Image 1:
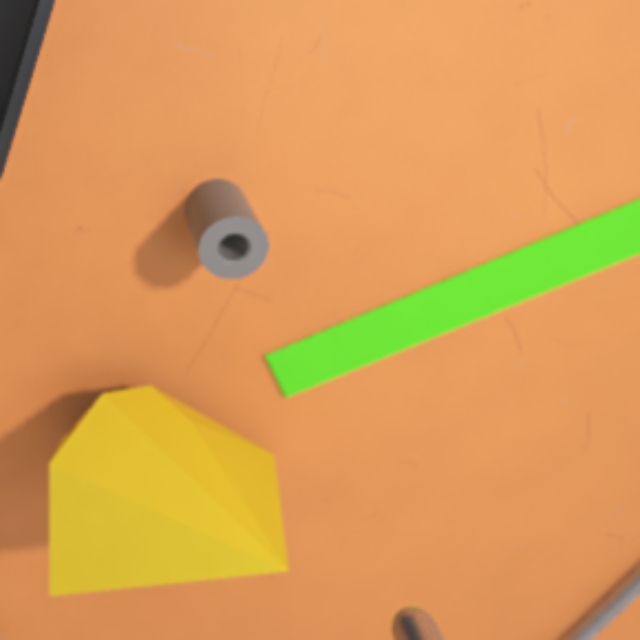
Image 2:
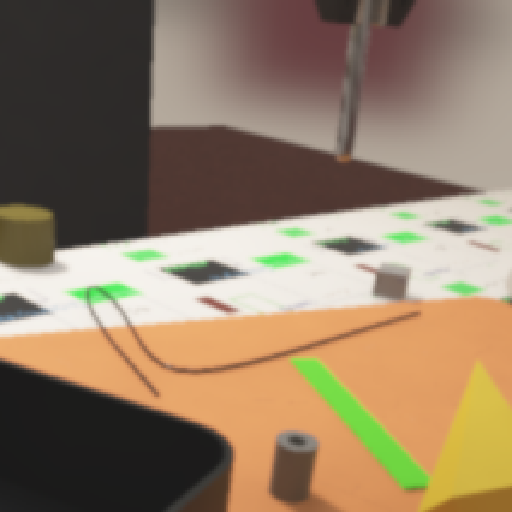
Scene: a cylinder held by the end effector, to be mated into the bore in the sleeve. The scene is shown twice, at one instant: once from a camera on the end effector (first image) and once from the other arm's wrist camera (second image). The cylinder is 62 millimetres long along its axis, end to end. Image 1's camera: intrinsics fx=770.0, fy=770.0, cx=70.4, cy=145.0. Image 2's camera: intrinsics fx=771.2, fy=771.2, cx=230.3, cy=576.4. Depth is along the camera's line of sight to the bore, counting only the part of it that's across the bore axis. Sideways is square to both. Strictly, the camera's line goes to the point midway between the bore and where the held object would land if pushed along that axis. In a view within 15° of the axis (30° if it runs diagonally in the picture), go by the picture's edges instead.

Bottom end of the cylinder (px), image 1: (406, 613)
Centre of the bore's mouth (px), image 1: (233, 248)
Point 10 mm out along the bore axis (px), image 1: (243, 270)
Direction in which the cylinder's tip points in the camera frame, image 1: [0.00, -0.31, 0.95]
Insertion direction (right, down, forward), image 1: [-0.01, -0.35, 0.94]
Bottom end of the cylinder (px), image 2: (343, 161)
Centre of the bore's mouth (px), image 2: (297, 440)
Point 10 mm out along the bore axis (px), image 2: (301, 414)
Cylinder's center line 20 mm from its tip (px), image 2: (353, 79)
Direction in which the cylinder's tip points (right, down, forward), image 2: [-0.06, 0.79, 0.61]
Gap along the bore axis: 89.1 mm
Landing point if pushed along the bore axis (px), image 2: (296, 439)
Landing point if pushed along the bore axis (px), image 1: (237, 246)
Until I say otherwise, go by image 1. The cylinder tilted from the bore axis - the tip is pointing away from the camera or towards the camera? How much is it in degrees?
Hard to tell from this view: somewhere between 19.0° towards and 24.0° away. I'd look again from closer, or from another side.
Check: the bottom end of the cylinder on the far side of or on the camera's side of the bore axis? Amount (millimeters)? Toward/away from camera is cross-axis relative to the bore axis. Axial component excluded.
0.1 mm to the camera's side
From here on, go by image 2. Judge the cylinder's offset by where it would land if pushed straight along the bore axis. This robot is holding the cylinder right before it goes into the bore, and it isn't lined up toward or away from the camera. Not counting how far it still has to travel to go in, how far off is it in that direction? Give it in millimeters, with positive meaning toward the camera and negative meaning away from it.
-0.8 mm
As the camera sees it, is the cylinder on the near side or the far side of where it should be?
the far side
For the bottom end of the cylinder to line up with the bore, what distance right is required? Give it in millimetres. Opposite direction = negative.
0.4
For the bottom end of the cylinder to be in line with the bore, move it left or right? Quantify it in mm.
0.4 mm right
